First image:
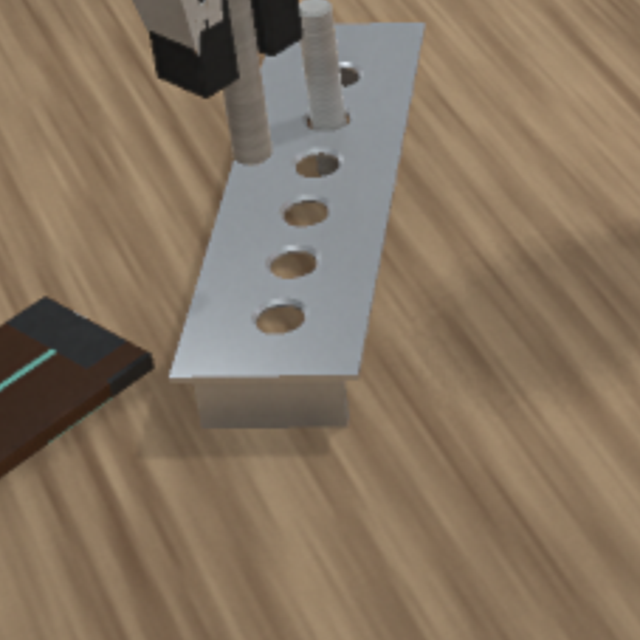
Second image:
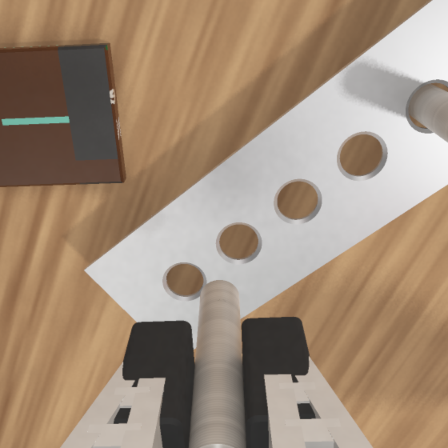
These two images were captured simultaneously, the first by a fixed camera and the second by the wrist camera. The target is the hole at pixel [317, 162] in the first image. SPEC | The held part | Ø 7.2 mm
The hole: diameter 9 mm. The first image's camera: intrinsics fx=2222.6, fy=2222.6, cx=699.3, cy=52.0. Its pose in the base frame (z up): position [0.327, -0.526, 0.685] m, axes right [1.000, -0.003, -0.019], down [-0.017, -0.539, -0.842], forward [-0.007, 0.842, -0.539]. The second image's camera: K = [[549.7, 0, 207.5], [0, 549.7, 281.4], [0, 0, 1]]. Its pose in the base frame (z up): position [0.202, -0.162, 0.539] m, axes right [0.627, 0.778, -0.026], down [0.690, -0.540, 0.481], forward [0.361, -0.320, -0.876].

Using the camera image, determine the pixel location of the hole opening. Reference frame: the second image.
(362, 156)
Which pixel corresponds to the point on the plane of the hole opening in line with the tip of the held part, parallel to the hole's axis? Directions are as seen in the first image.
(270, 269)
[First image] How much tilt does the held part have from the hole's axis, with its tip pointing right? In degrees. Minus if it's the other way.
0
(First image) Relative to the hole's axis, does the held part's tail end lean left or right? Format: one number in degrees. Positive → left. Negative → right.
0
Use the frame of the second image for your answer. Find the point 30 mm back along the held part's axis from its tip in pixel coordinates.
(218, 404)
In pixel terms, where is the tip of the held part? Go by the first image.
(253, 156)
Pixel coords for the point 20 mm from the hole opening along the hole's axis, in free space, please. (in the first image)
(305, 79)
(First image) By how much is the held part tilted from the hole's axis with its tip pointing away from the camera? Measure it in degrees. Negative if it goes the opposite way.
0
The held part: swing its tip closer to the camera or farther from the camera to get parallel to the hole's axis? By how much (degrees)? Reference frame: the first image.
0 degrees
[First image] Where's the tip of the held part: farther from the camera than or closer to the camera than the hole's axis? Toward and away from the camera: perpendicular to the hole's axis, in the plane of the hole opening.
Closer
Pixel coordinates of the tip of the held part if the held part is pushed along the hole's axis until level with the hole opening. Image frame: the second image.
(220, 237)
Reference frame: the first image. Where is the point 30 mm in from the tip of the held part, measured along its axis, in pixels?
(231, 17)
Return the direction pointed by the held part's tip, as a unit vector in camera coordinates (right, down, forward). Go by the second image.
[0.03, -0.48, 0.88]
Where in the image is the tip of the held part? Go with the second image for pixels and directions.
(219, 295)
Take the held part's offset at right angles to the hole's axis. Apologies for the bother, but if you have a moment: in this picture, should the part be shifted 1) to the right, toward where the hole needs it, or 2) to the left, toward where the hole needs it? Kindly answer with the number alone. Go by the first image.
1
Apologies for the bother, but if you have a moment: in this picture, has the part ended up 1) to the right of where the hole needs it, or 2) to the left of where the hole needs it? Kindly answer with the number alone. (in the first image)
2
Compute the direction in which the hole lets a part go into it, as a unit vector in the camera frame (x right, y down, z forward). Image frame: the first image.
[0.02, 0.84, 0.54]
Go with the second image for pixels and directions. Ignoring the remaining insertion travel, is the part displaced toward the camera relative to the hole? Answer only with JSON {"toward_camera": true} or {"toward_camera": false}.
{"toward_camera": false}
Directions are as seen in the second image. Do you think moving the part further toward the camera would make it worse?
No
